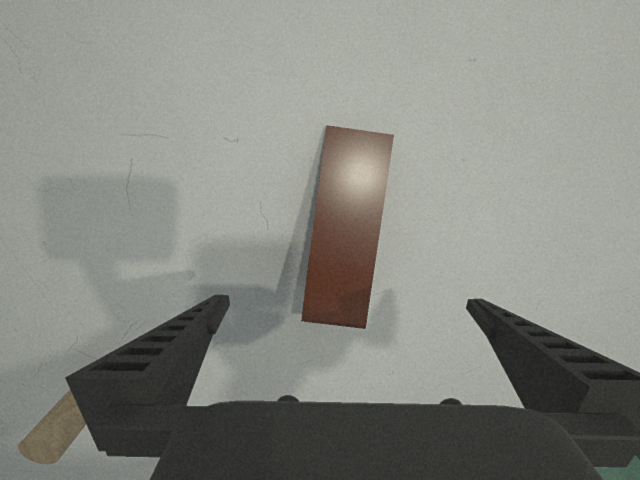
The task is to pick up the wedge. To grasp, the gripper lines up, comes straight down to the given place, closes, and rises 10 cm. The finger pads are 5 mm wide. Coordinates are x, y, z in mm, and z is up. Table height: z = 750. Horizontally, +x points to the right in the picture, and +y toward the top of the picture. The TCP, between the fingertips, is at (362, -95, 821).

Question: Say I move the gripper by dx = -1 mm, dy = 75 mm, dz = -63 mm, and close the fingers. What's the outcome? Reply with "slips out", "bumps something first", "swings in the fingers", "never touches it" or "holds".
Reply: never touches it

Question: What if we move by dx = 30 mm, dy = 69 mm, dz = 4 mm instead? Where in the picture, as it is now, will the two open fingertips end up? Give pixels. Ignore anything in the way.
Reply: (299, 111) and (624, 114)
